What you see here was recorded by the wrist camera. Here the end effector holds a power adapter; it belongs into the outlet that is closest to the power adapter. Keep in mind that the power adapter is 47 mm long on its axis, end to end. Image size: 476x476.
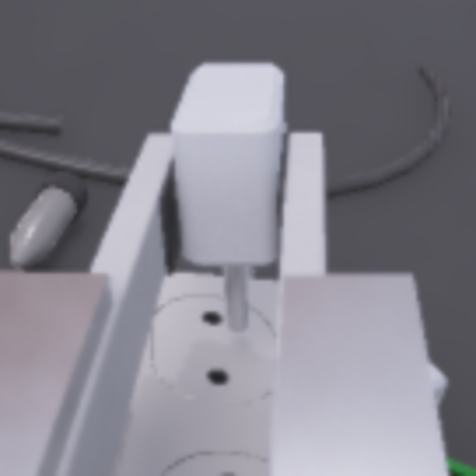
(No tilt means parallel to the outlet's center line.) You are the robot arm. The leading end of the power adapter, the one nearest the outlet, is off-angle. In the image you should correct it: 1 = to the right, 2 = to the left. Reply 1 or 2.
2
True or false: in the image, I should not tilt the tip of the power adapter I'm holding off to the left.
False
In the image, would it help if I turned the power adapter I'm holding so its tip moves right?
No
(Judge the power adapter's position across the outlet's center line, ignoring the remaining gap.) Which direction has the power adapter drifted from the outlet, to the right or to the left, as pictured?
It has drifted to the right.
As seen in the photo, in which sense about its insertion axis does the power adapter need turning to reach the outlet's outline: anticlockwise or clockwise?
anticlockwise
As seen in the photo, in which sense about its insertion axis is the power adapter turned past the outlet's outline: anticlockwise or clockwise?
clockwise
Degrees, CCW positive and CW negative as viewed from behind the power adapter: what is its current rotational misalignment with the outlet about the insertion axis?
-9.8°
